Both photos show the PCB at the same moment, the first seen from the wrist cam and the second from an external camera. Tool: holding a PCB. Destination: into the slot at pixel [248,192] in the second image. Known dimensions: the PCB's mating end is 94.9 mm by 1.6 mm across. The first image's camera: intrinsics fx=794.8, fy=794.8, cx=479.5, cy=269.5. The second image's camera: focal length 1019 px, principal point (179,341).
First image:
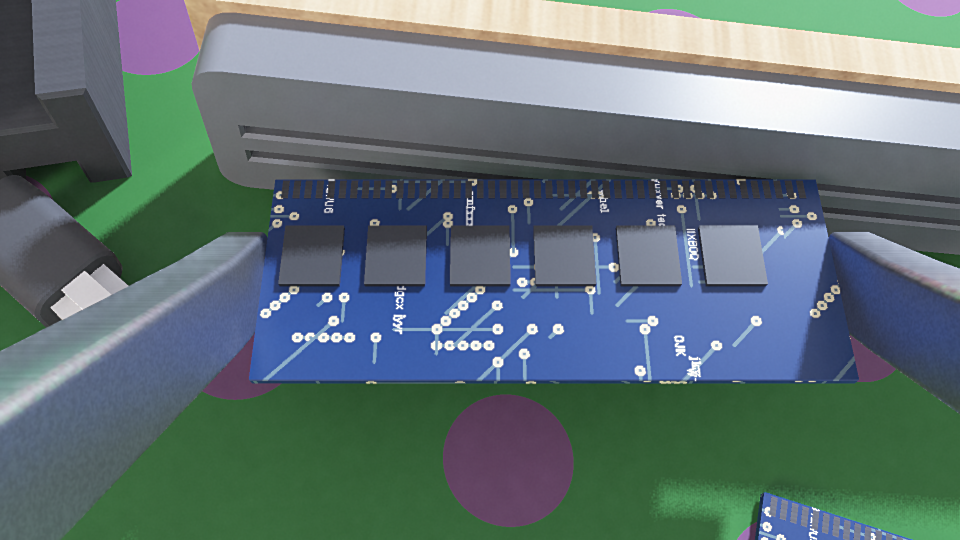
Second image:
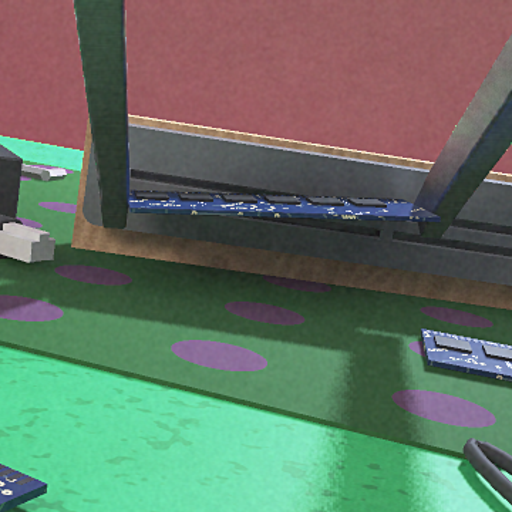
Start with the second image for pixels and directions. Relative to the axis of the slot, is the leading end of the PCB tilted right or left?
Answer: left
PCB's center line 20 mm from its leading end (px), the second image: (276,206)
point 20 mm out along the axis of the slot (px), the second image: (256,201)
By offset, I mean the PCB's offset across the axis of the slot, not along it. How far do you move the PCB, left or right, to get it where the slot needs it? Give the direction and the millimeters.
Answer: 5 mm left
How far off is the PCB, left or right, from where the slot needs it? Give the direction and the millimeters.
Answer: 5 mm right
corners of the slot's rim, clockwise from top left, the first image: (252,128), (769,180), (763,187), (254,136)
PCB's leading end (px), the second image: (264,196)
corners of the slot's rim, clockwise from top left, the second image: (113,168), (380,208), (379,215), (112,175)
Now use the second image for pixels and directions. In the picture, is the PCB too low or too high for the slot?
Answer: It's too low in the picture.
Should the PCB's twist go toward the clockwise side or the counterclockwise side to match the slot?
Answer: clockwise
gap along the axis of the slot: 0.4 cm
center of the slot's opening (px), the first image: (516,159)
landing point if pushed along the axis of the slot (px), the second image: (263,195)
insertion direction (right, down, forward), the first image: [0.05, -0.90, 0.44]
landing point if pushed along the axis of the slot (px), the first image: (545,162)
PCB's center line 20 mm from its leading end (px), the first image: (549,283)
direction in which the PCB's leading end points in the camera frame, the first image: [0.00, -0.90, 0.44]
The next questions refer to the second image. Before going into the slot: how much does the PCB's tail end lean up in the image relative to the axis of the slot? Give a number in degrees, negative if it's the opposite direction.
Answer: 0
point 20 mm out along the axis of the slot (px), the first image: (513,259)
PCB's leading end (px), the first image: (545,181)
